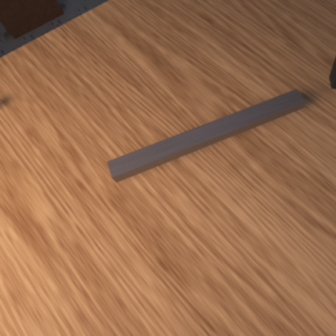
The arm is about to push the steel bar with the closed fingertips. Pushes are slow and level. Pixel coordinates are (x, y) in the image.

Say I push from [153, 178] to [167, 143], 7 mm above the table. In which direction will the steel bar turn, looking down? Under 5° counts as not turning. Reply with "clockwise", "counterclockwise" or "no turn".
clockwise
